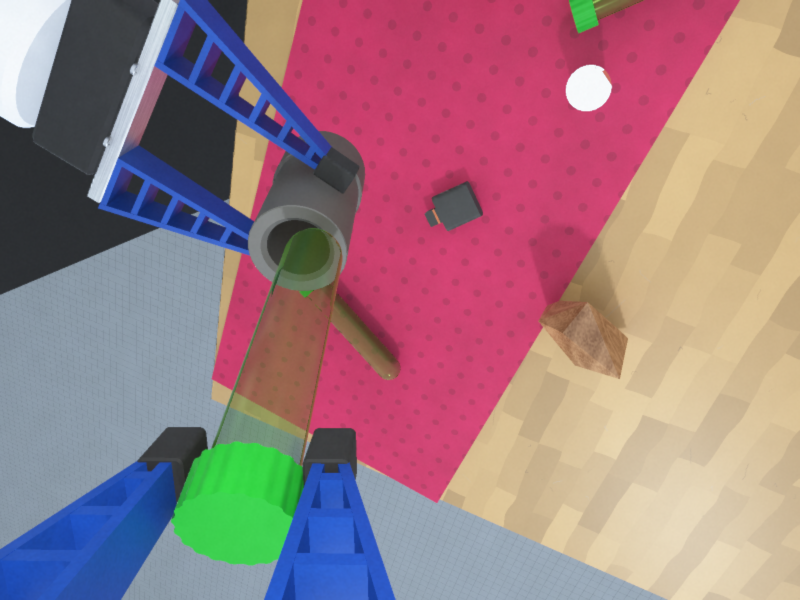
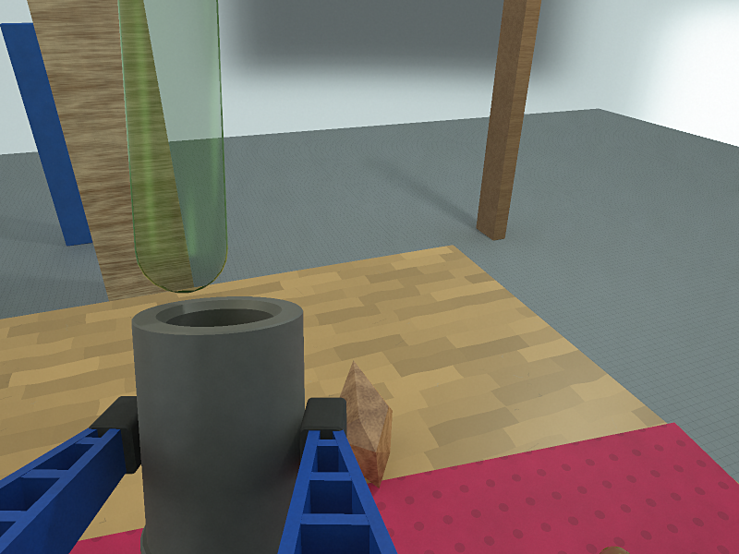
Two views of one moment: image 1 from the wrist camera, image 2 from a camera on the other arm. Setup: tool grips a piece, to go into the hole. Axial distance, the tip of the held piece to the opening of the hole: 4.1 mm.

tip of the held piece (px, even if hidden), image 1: [317, 243]
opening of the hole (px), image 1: [297, 250]
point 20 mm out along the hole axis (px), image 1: [288, 278]
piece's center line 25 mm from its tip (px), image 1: [307, 279]
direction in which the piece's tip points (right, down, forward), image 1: [0.02, -0.58, 0.81]
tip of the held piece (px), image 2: [184, 291]
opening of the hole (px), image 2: [220, 311]
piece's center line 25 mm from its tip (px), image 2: [179, 189]
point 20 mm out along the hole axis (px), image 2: [217, 228]
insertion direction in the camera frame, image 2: [0.00, 0.99, 0.16]
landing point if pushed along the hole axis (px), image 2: [185, 307]
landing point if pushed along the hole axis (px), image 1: [318, 237]
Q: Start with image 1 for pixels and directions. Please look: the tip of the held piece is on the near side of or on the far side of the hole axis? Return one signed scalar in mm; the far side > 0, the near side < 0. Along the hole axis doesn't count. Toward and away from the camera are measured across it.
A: -9
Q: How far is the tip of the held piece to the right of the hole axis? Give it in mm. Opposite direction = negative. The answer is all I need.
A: +6
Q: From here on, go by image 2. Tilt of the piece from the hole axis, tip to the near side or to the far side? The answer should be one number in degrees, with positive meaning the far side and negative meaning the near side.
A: 0
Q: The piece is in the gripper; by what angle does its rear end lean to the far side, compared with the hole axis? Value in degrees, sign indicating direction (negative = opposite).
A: 0
